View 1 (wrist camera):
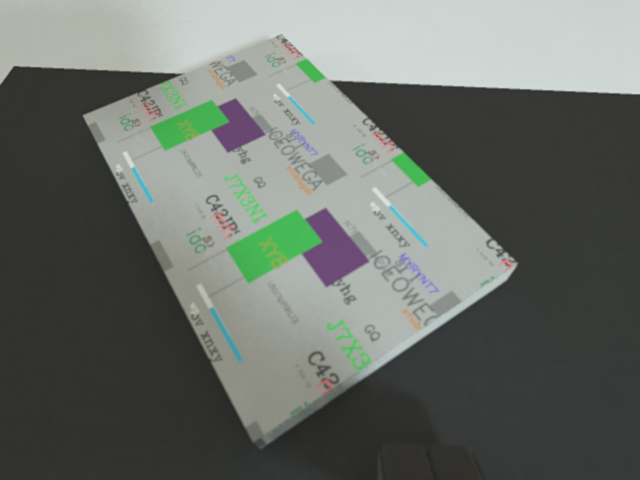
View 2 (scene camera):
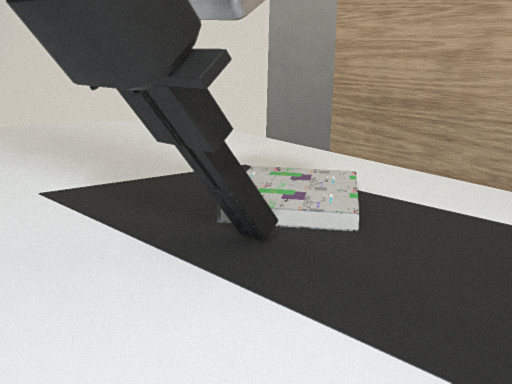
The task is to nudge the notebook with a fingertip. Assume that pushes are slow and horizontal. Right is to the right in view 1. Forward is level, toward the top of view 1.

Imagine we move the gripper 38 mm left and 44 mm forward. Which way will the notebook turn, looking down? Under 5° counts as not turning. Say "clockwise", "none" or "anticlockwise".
clockwise
